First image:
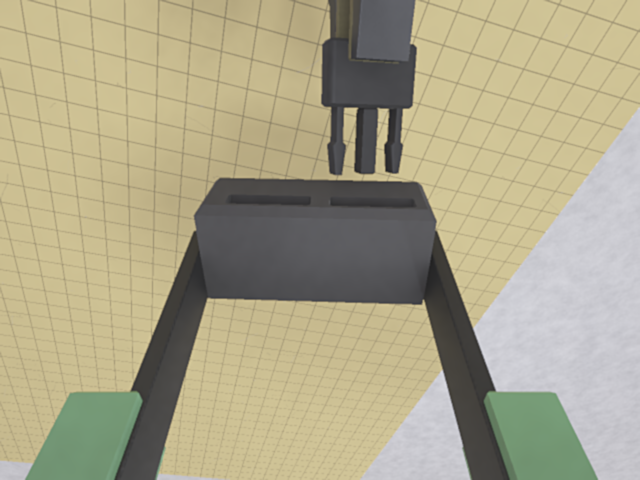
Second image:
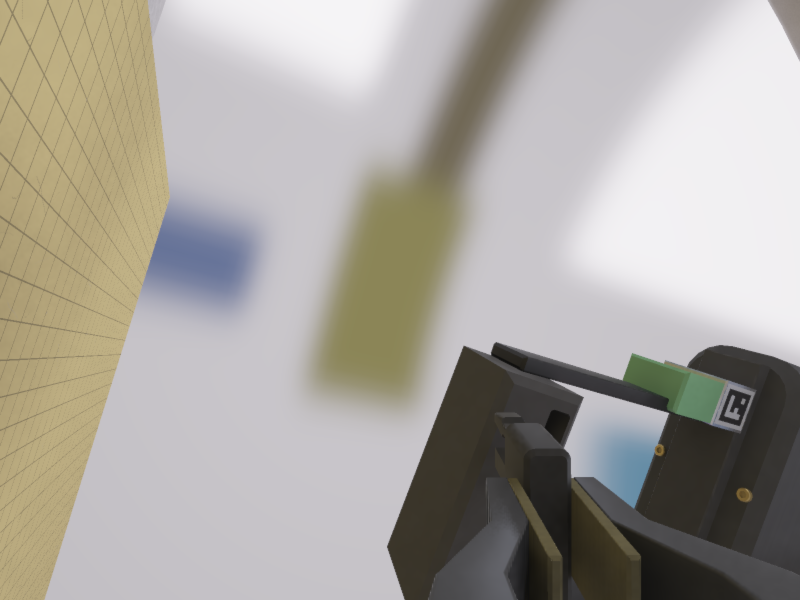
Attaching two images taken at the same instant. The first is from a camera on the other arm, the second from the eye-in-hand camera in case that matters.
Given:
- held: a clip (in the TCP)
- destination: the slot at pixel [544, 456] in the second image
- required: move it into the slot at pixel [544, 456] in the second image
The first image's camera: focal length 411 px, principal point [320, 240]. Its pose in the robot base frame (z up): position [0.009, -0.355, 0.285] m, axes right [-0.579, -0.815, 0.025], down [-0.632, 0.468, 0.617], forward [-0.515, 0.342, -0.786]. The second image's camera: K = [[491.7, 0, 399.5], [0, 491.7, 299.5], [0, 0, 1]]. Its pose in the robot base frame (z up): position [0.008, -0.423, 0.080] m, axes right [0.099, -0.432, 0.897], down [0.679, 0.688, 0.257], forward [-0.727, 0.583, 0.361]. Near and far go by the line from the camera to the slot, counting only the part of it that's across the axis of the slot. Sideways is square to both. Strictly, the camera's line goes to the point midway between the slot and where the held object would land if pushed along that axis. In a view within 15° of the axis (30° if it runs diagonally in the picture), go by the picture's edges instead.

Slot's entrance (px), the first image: [372, 202]
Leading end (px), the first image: [364, 173]
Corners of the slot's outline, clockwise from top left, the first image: [329, 196], [413, 198], [417, 207], [329, 205]
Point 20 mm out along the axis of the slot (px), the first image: [377, 139]
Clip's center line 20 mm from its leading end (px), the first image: [367, 110]
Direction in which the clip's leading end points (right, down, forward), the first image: [-0.02, 0.96, 0.28]
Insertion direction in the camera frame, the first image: [0.00, 0.85, 0.52]
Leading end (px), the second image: [505, 456]
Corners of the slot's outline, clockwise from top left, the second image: [551, 408], [571, 415], [537, 503], [517, 497]
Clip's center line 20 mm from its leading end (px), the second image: [523, 486]
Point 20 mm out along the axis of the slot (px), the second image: [587, 491]
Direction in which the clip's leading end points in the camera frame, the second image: [0.02, -0.02, 1.00]
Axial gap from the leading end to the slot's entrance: 3.8 mm
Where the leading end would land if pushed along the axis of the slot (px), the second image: [499, 450]
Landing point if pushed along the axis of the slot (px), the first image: [363, 184]

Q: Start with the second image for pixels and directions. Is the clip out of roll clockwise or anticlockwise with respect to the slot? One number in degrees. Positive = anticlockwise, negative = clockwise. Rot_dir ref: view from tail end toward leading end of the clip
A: 21

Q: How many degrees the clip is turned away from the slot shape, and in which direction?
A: 21° counterclockwise

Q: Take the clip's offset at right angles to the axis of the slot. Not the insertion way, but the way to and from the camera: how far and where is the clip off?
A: 12.0 mm too close to the camera

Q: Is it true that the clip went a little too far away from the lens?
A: No

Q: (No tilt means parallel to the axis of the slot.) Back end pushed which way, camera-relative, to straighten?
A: Away from the camera.

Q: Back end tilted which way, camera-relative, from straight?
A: Toward the camera.

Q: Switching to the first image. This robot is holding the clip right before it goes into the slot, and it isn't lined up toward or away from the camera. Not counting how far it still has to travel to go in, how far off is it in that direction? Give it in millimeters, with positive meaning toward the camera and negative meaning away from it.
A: -13.5 mm
